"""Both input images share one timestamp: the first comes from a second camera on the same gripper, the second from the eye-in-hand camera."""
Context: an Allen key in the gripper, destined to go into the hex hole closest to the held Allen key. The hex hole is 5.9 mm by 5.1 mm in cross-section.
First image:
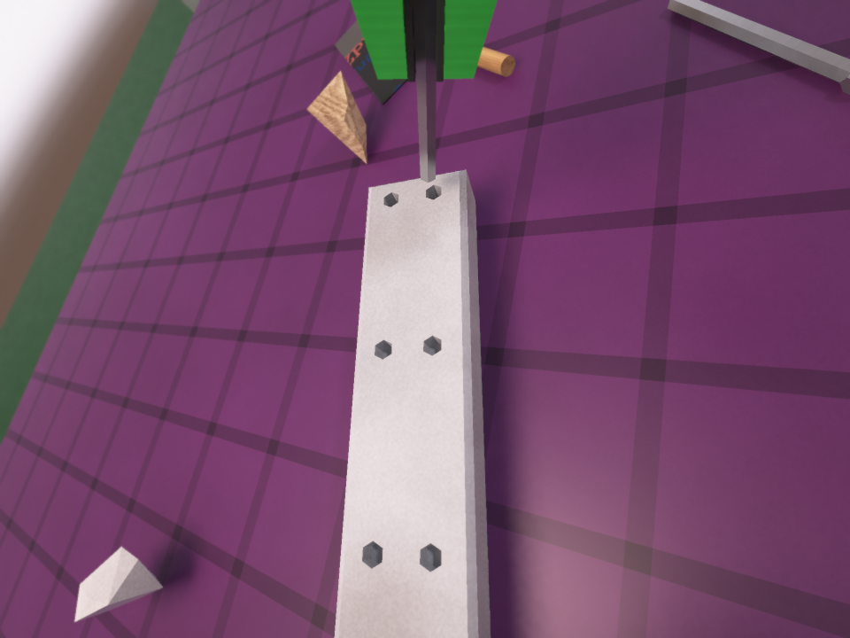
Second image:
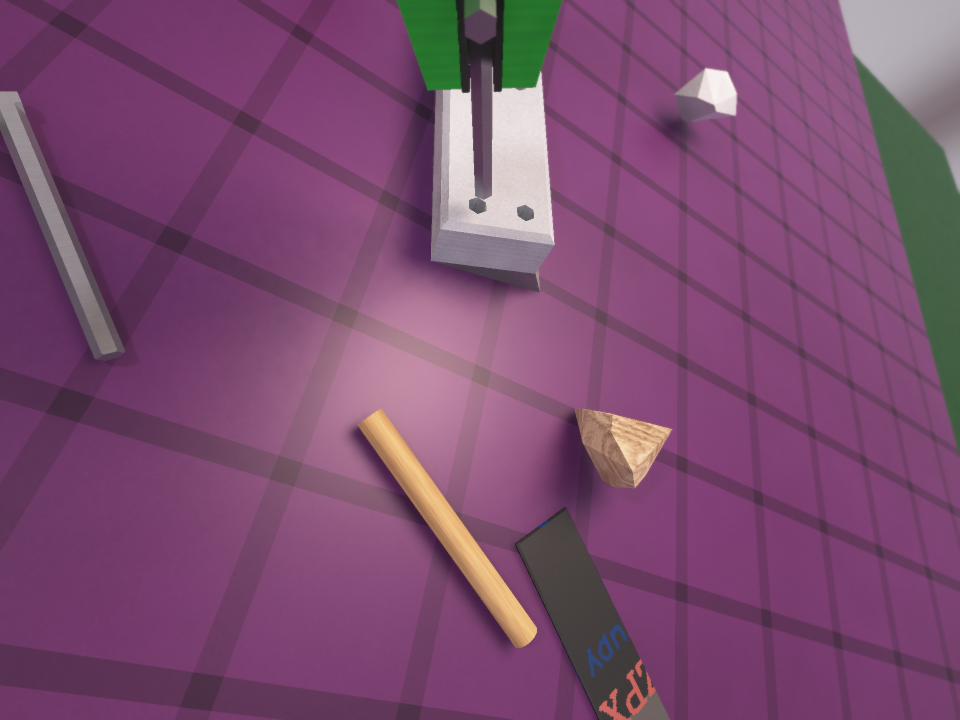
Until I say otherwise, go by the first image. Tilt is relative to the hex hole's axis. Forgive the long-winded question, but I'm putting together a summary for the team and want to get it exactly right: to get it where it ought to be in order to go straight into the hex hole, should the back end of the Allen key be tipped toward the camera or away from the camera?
Away
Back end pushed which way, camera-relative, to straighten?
Away from the camera.
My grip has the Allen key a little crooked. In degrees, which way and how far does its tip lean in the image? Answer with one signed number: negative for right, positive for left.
14.1°
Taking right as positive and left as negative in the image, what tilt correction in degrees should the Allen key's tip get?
14.1°
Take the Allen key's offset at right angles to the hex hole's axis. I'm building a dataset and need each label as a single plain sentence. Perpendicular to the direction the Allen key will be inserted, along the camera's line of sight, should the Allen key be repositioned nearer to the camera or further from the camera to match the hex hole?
It should be repositioned nearer to the camera.
